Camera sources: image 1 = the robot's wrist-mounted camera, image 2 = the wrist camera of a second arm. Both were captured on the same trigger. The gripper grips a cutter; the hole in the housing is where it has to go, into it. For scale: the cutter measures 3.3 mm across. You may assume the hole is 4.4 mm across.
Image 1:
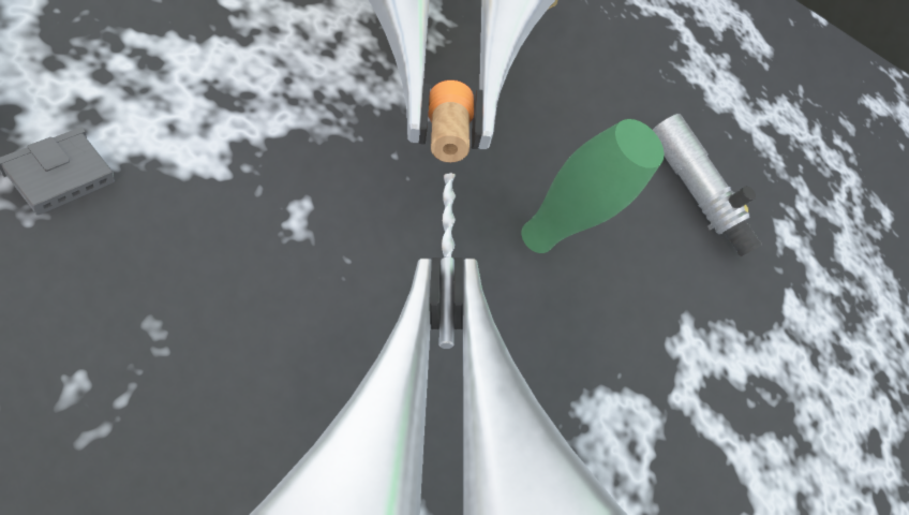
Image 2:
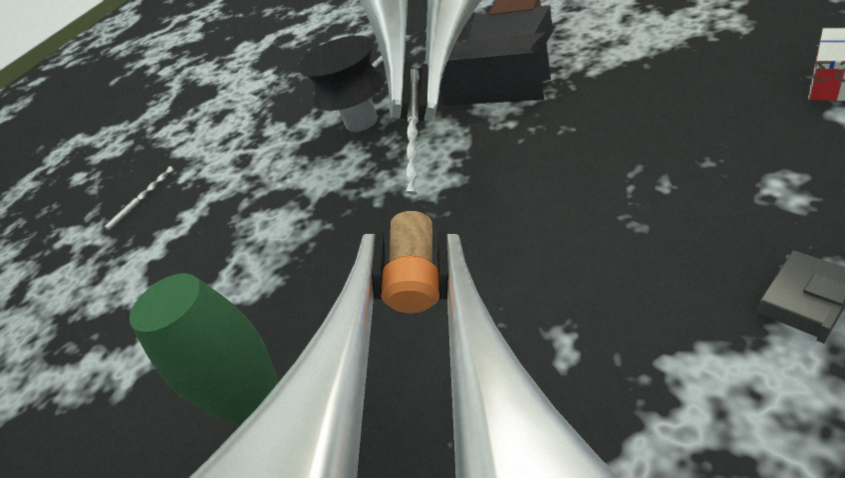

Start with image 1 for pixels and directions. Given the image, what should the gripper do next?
It's lined up and straight, so guide it straight in.

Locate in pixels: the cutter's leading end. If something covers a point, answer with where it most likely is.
(449, 175)

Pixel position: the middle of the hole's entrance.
(450, 149)

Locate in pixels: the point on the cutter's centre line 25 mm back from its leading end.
(448, 246)

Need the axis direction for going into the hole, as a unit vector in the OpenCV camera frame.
[0.01, -0.79, 0.61]

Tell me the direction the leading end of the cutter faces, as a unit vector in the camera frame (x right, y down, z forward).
[0.01, -0.79, 0.61]

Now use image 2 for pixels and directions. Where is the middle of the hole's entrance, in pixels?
(411, 223)

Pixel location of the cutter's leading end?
(411, 192)

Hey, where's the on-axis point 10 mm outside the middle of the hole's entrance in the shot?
(411, 194)

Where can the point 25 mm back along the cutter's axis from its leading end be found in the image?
(412, 130)

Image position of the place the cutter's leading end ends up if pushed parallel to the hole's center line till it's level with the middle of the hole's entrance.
(411, 223)

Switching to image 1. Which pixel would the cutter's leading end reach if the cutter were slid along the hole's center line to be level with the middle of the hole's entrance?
(450, 149)
